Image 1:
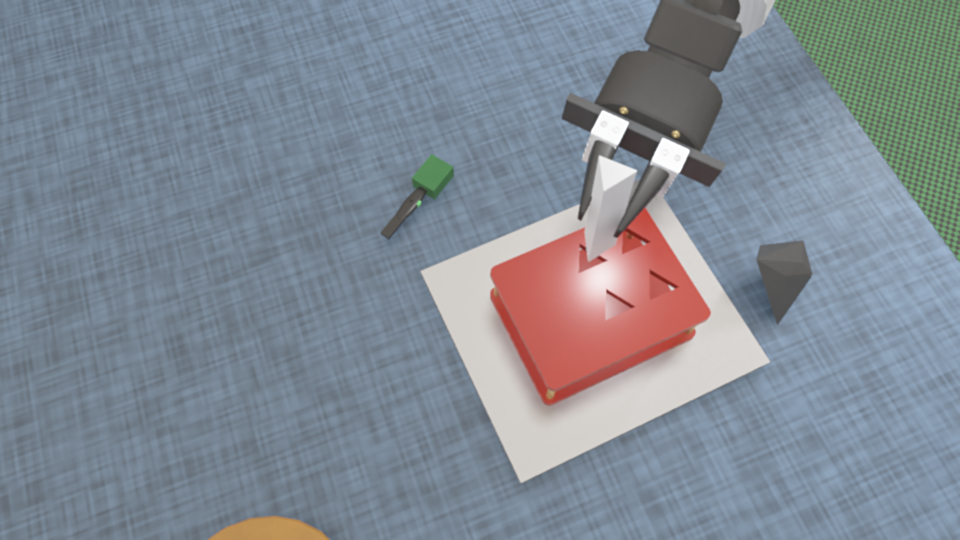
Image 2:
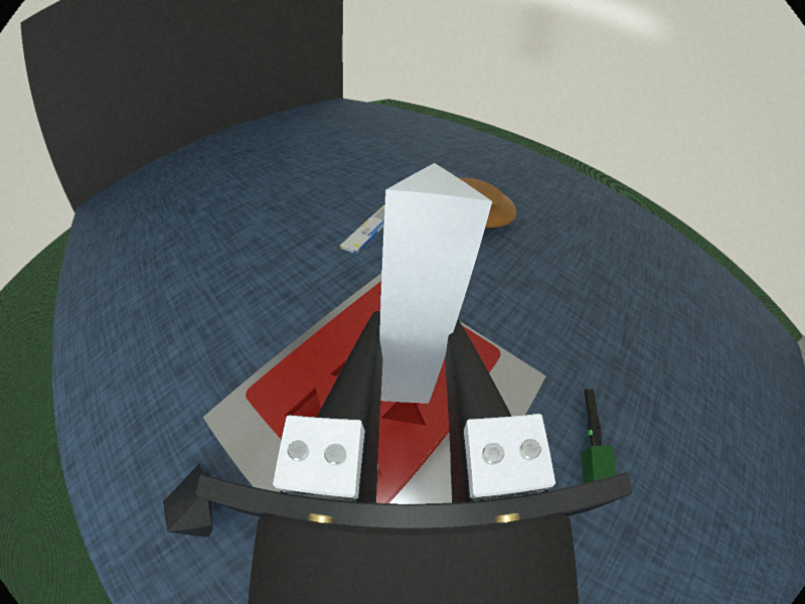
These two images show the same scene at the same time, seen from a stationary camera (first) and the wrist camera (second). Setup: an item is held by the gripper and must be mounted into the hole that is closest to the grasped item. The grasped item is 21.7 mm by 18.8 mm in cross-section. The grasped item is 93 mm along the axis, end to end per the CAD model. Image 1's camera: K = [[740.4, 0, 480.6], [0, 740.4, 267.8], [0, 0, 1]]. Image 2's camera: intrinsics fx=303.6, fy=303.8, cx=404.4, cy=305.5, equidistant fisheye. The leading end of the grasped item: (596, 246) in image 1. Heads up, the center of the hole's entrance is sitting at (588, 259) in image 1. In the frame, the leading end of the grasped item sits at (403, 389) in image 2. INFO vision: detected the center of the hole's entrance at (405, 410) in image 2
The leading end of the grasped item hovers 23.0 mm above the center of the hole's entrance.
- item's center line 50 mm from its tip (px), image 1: (604, 210)
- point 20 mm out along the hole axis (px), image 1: (592, 246)
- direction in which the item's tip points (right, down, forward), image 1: [0.04, 0.39, 0.92]
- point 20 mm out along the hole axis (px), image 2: (408, 393)
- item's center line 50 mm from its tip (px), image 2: (416, 314)
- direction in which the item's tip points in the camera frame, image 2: [-0.08, 0.68, 0.73]
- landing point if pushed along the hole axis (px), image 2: (401, 408)
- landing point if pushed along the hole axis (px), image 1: (591, 261)

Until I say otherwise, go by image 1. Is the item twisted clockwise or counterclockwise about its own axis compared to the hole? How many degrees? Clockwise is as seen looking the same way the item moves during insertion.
counterclockwise, 7.8 deg

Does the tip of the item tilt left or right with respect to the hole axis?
right

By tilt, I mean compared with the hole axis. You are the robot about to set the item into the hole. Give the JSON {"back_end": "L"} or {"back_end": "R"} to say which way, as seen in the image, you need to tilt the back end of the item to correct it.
{"back_end": "R"}

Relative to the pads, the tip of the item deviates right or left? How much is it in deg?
right, 6.3 deg

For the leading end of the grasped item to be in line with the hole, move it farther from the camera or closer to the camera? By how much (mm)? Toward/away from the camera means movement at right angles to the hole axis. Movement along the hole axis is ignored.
farther, 1.1 mm

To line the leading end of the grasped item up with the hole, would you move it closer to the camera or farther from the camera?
farther

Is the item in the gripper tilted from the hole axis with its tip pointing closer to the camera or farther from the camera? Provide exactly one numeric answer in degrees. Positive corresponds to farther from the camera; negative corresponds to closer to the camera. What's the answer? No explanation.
1.7

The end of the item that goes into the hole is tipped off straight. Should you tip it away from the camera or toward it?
toward
